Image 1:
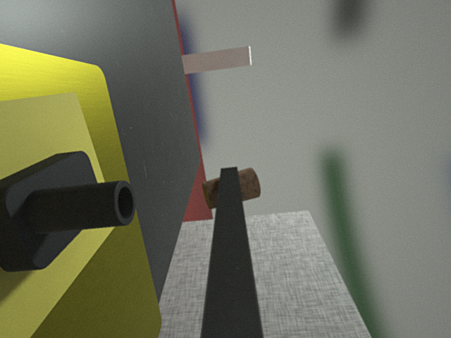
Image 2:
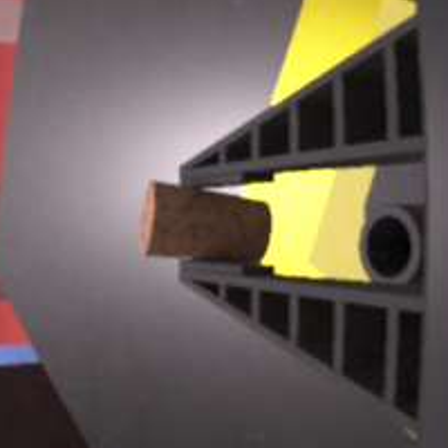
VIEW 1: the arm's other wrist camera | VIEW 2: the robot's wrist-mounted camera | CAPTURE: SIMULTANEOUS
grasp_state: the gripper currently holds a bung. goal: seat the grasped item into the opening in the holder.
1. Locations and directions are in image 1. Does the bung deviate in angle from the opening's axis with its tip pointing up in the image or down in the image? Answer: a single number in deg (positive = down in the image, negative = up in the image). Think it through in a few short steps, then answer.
Tip at (206, 196)
30 mm back along its center line: (253, 182)
If it were straight, that would be at (258, 190)
The difference has a component of 9.0 px up in the image
At about 1.71 px/mm, that's 9.0 / 1.71 = 5.3 mm
Its tail end leans asin(5.3 / 30) = 10° that way, so its tip points down in the image
=> 10
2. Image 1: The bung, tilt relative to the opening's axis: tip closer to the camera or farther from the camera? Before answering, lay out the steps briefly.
If it were straight, the bung would be seen about 81° from end-on
It's seen about 98° from end-on
Its tail end leans 98 - 81 = 17° farther from the camera, so its tip points closer to the camera
=> Closer
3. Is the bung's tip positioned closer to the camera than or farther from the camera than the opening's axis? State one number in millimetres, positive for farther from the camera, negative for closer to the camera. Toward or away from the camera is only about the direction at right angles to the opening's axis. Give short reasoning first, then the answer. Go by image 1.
Image 1: tip at (206, 196), opening at (126, 202)
Image 2: tip at (262, 231), opening at (388, 246)
Let g be the gap along the axis, d the offset away from image 1's camera, and s the offset downward in image 1
s ≈ 0.8 mm
In image 1 it looks 42.9 mm out along the axis: 0.9 g + 0.44 d = 42.9
In image 2 it looks -4.9 mm across the axis (down is positive): -0.81 d - 0.58 s = -4.9
Solving: g = 45.0 mm, d = 5.5 mm
=> 5.5
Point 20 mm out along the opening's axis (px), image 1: (160, 199)
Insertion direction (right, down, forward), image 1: [-0.99, 0.11, 0.07]
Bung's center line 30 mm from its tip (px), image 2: (147, 218)
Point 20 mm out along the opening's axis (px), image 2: (340, 248)
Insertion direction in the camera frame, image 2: [0.88, 0.00, 0.47]
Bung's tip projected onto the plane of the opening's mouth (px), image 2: (381, 230)
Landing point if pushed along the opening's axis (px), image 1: (130, 203)
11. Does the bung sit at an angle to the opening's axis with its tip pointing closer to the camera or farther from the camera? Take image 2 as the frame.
Closer
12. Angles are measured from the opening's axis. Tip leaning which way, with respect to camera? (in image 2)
Toward the camera.
